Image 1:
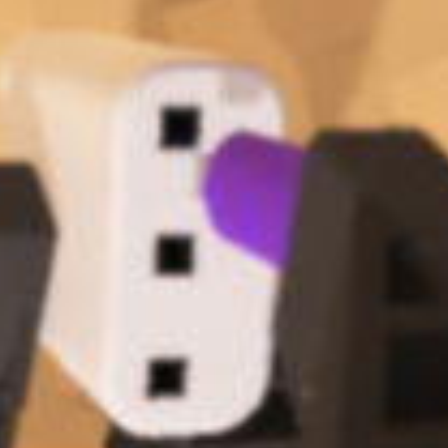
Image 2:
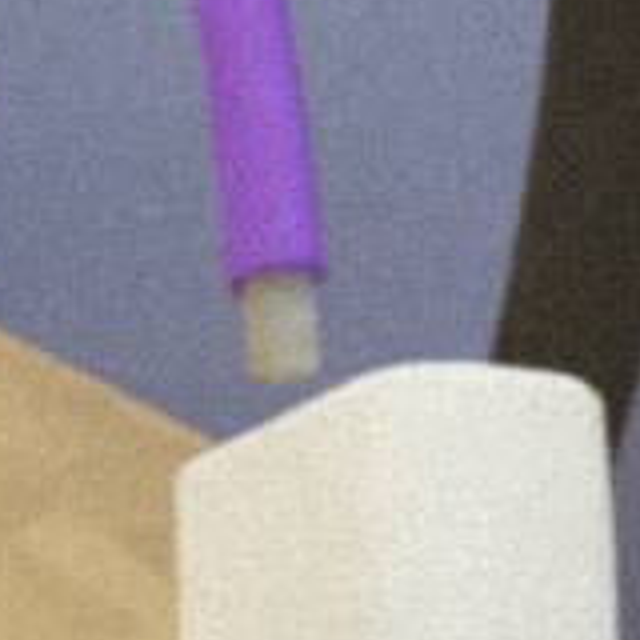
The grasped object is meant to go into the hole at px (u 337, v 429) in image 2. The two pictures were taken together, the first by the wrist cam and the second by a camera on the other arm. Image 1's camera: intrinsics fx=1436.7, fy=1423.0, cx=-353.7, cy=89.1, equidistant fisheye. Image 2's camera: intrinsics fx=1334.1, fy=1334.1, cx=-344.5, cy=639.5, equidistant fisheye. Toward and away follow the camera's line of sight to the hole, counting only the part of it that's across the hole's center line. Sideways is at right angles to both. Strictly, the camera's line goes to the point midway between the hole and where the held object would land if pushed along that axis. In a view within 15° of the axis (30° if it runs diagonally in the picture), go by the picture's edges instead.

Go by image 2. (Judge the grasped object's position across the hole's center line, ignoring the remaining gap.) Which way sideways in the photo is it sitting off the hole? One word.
left

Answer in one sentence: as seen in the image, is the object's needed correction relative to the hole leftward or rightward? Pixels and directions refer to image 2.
Its needed correction is rightward.

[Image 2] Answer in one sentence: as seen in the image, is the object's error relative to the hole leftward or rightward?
Its error is leftward.

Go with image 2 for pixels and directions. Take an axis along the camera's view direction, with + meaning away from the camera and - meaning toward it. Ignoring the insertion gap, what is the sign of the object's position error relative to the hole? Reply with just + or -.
+

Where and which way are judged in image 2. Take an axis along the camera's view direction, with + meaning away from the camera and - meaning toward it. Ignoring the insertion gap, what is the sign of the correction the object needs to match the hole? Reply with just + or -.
-
